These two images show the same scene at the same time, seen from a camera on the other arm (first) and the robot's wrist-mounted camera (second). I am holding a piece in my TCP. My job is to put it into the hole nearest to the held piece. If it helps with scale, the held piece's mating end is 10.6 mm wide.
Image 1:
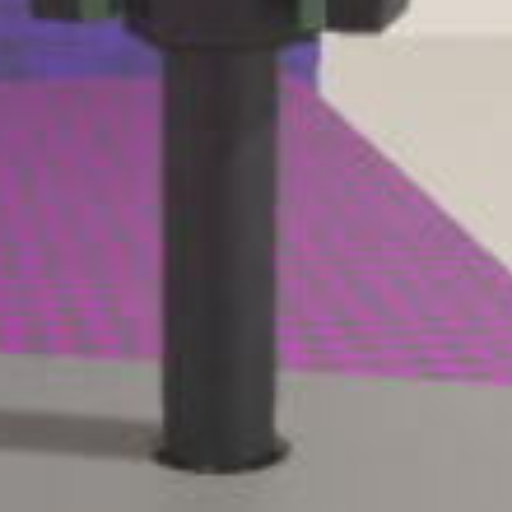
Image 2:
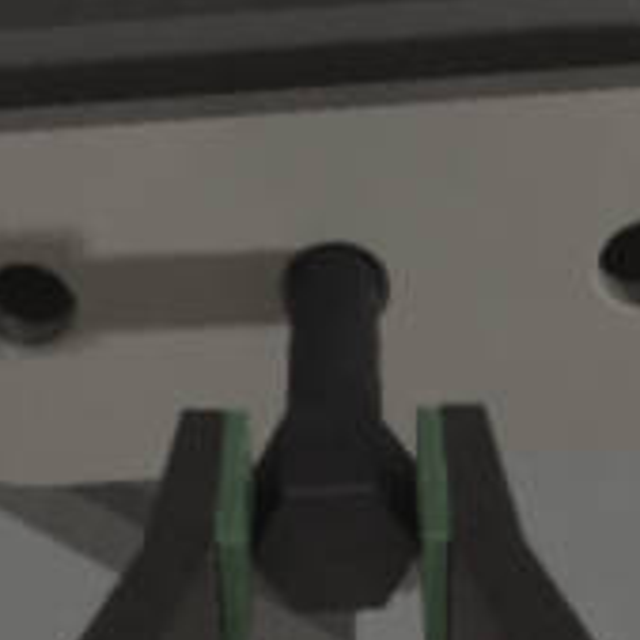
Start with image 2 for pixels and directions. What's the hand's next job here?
It's lined up and straight, so guide it straight in.
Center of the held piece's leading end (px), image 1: (218,444)
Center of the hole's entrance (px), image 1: (217,448)
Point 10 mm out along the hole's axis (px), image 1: (218,345)
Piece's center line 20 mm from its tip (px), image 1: (219,236)
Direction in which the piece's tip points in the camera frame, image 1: [-0.03, 0.91, 0.41]
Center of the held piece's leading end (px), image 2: (334,286)
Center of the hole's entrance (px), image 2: (334,289)
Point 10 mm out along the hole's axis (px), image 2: (335,330)
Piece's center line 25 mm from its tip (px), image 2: (334,397)
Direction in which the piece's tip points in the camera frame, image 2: [0.00, -0.48, 0.88]
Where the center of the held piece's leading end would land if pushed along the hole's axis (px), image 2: (334,286)
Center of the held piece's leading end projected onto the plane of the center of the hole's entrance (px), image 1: (218,446)
